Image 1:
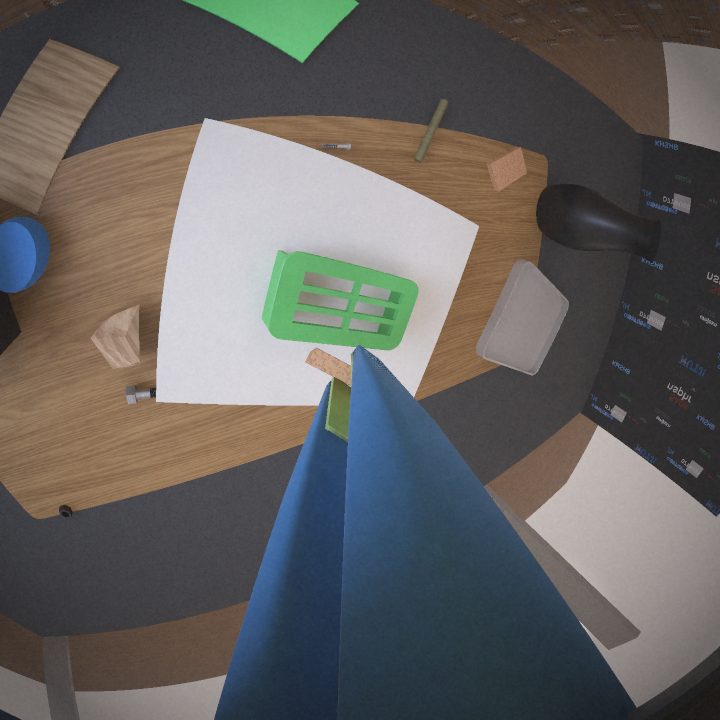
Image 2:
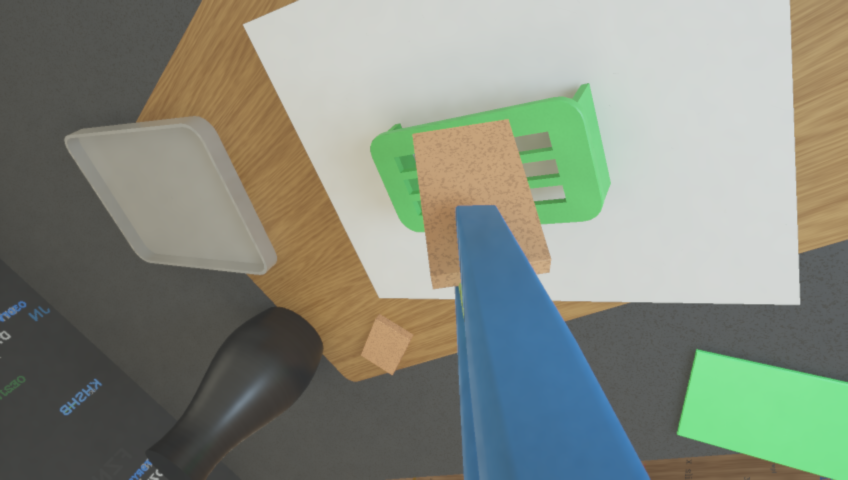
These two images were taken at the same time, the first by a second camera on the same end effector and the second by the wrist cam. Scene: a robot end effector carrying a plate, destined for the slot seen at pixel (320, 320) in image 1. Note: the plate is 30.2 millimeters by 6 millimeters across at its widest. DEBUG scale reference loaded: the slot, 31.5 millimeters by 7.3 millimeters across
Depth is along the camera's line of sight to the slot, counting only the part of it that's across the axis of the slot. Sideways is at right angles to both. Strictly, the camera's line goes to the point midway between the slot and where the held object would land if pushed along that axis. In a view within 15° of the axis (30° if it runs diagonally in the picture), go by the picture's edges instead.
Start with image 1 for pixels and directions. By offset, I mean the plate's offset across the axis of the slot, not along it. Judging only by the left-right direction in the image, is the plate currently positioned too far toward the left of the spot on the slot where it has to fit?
Yes

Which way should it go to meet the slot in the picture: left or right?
Right

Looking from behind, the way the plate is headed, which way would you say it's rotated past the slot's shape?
Clockwise.

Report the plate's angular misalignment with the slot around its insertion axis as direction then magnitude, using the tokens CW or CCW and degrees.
CW 18

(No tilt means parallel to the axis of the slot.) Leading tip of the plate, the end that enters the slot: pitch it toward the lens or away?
Toward the lens

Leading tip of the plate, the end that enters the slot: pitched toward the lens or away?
Away

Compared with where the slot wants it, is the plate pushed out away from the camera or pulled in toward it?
Pushed out

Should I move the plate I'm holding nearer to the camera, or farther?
I should move it nearer.

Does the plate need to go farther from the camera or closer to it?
Closer to the camera, by 12.1 mm.
